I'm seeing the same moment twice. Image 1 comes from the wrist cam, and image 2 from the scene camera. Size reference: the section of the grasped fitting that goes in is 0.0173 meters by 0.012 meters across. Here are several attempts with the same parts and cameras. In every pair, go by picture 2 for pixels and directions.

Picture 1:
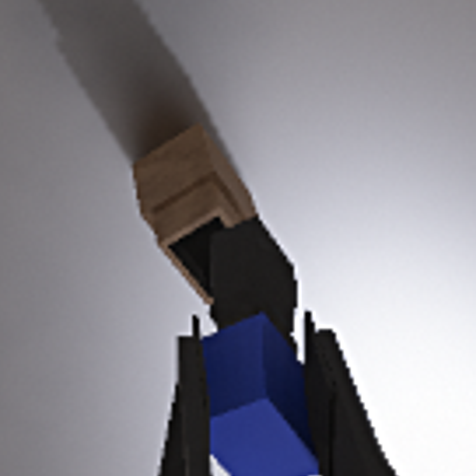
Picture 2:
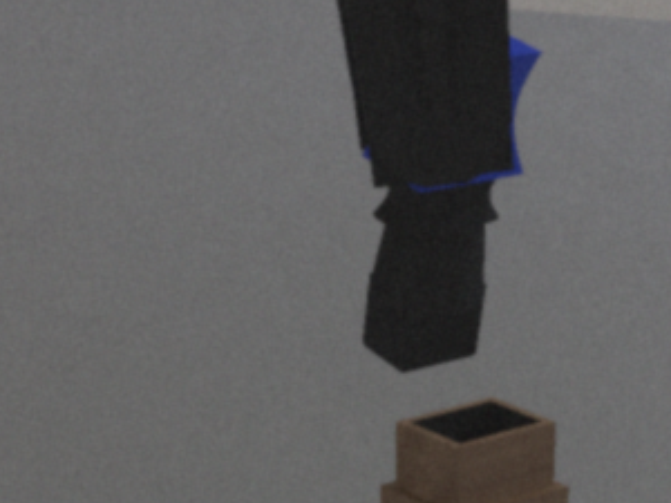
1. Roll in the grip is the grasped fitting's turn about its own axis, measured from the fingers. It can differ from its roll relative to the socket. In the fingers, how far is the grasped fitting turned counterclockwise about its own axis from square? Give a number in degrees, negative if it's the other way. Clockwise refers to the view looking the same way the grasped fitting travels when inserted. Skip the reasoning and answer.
31

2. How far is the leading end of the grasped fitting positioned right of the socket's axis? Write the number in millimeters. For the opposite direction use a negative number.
-10.6

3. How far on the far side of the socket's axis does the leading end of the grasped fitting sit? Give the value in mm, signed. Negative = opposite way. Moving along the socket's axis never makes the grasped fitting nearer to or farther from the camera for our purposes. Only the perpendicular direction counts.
5.9

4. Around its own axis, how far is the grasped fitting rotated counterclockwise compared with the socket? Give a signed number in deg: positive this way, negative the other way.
-1

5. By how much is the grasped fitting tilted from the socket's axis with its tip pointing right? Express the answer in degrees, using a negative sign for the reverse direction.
-6

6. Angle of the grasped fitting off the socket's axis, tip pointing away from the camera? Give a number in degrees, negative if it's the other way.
9

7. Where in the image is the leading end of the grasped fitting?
(418, 351)

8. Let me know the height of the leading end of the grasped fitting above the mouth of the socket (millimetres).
11.4 mm

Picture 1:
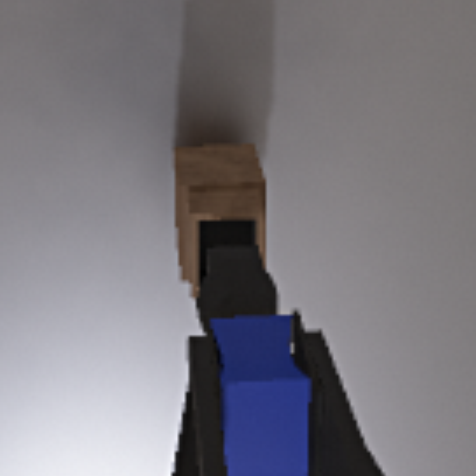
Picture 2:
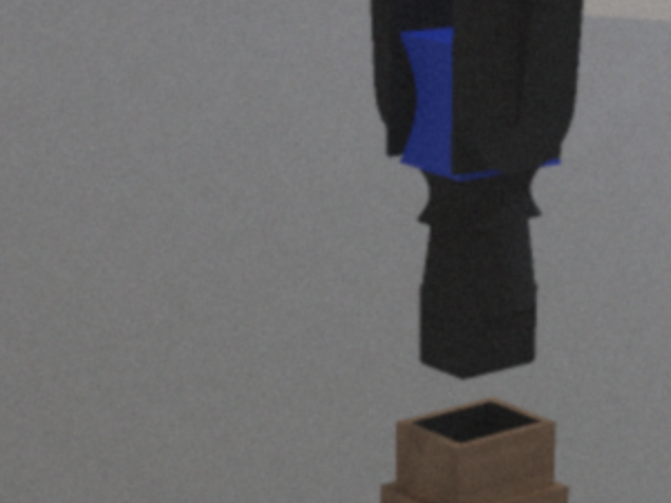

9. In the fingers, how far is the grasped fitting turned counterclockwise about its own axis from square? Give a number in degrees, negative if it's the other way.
0

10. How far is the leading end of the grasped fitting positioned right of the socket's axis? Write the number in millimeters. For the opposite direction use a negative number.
0.0

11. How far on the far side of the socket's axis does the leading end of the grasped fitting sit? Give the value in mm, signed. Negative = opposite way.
0.0

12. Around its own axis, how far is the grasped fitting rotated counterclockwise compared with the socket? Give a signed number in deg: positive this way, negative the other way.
0

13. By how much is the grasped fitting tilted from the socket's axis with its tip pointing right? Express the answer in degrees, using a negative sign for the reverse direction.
0

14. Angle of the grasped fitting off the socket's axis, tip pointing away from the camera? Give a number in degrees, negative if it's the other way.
0

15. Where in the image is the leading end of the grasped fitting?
(477, 363)

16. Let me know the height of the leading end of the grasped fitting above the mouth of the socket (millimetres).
11.1 mm

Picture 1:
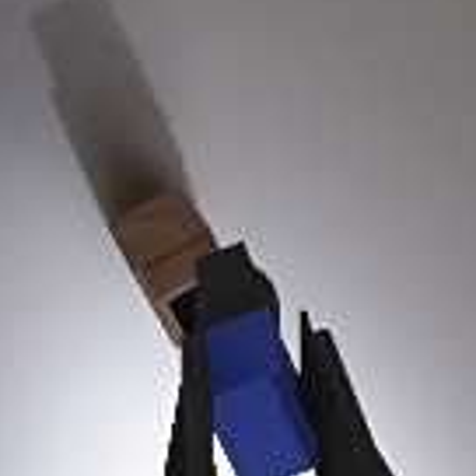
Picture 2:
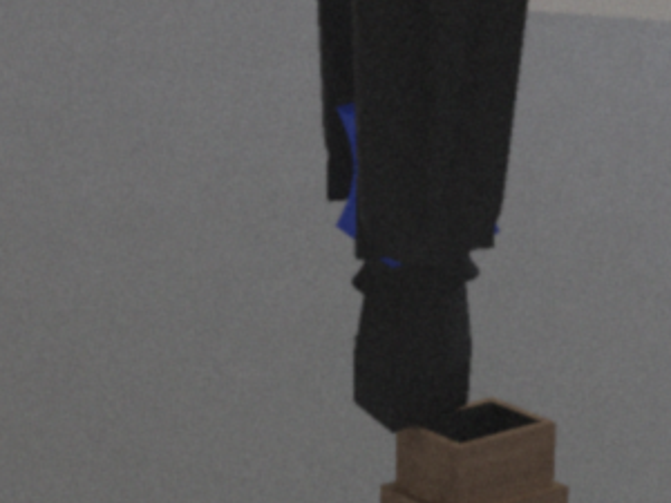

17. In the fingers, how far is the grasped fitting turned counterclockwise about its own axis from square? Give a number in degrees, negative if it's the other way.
22

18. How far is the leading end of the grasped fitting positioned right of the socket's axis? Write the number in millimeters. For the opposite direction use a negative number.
-12.0

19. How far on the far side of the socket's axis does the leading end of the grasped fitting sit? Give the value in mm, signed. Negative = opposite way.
1.7

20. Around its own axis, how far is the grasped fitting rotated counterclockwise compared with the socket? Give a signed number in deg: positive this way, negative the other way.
-2

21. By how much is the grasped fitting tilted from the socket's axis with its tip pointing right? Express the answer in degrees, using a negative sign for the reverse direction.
-2

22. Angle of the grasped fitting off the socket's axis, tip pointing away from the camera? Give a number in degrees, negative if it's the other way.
15

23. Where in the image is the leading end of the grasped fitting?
(410, 405)

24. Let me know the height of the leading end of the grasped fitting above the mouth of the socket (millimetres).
2.4 mm
